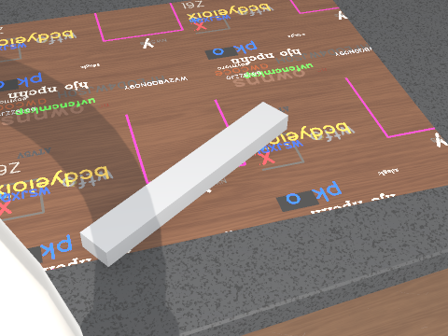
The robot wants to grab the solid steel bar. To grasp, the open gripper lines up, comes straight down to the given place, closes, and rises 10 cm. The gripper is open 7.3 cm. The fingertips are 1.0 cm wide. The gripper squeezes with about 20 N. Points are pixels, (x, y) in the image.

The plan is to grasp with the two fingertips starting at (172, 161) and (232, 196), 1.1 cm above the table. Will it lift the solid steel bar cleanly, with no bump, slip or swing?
Yes.
